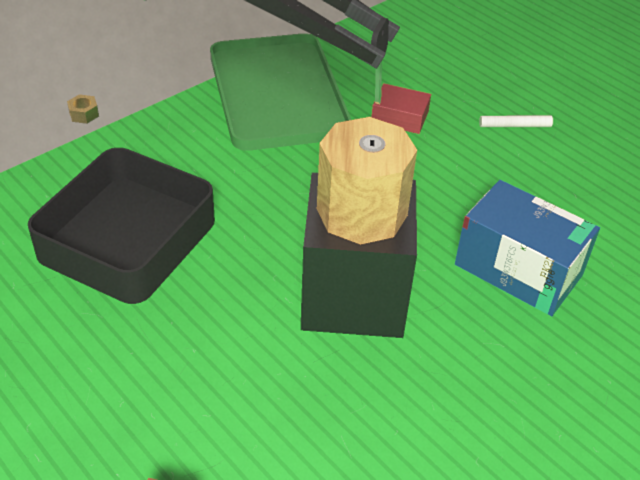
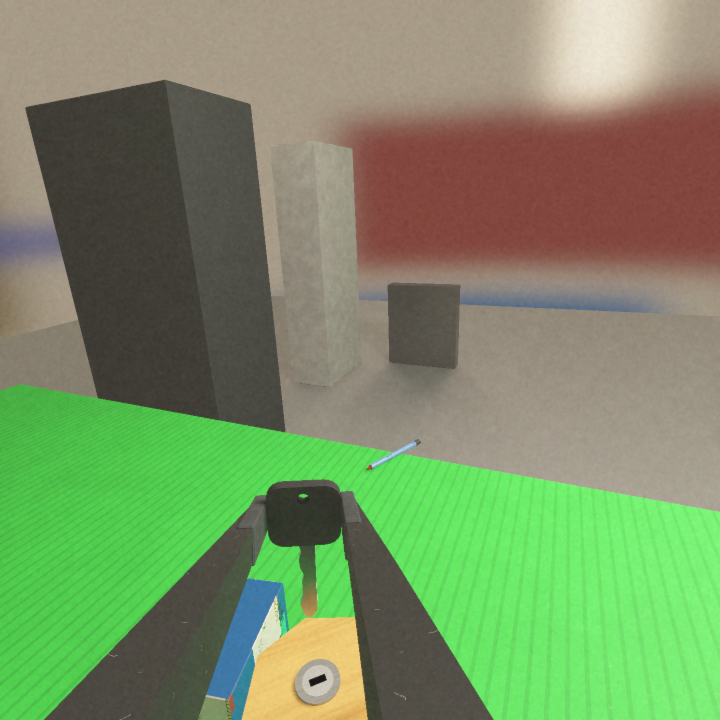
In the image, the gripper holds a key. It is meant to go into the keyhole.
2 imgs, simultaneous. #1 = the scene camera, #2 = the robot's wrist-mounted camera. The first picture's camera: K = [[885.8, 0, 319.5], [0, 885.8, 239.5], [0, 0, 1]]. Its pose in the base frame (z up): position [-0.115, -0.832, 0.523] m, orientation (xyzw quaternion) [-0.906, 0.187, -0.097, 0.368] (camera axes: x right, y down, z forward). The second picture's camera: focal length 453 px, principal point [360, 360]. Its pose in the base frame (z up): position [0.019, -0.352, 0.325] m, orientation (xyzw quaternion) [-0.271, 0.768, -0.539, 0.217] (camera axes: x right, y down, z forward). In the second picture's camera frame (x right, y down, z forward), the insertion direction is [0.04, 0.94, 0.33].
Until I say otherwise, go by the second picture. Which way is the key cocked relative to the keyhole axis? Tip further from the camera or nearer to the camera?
Further
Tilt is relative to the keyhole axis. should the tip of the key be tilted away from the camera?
no
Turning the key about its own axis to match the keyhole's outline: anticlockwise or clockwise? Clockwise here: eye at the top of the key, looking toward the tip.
Anticlockwise
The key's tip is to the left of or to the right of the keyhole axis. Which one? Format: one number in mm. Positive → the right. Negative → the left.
-0.5
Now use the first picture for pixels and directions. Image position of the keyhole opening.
[372, 143]
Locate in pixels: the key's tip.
[378, 103]
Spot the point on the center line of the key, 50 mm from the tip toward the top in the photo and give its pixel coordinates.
[379, 36]
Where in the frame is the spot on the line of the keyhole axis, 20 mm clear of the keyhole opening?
[374, 119]
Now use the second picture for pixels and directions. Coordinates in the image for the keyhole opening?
[317, 680]
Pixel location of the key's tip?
[309, 614]
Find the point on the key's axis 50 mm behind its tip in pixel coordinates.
[303, 503]
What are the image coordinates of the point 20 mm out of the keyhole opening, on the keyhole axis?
[313, 641]
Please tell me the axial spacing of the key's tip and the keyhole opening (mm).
32.6 mm
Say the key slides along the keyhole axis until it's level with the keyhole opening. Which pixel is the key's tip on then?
[316, 677]
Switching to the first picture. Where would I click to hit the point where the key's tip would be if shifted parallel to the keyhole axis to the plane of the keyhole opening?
[374, 142]
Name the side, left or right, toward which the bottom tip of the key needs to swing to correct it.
left
